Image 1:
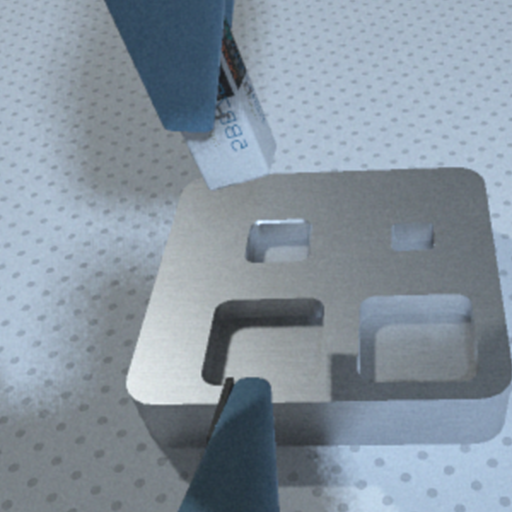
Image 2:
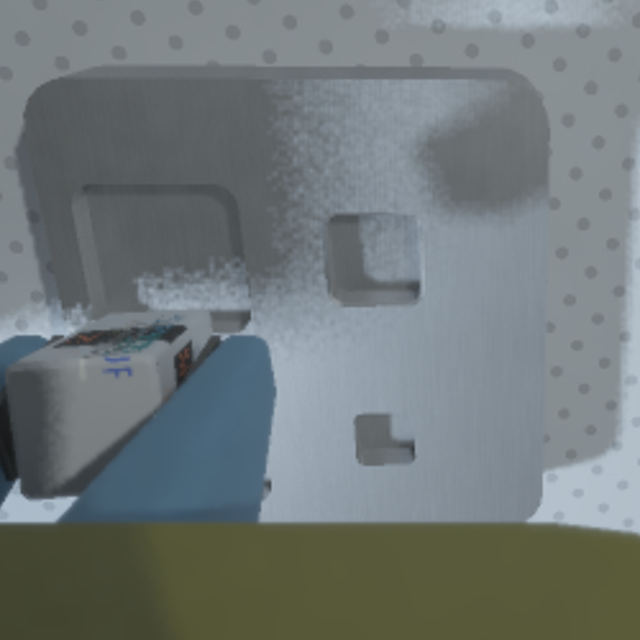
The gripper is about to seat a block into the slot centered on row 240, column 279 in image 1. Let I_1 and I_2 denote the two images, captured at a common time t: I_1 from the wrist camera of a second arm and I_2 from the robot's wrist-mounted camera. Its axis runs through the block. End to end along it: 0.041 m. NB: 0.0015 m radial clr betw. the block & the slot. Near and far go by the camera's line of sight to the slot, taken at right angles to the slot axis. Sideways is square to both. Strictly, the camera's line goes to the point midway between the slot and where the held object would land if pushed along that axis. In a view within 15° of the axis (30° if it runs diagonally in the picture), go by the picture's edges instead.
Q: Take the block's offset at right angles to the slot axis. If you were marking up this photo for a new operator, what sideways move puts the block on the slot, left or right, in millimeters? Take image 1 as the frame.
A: Right, 5.2 mm

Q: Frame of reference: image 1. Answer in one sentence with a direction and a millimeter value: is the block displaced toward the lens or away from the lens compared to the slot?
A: It is displaced 26.7 mm toward the lens.

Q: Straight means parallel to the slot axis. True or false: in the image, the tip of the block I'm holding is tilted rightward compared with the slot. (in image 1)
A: True

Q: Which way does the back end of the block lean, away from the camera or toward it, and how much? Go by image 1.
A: Away from the camera, 11 degrees.

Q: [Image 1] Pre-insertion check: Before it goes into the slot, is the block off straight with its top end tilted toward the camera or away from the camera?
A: Its top end is tilted 11° away from the camera.
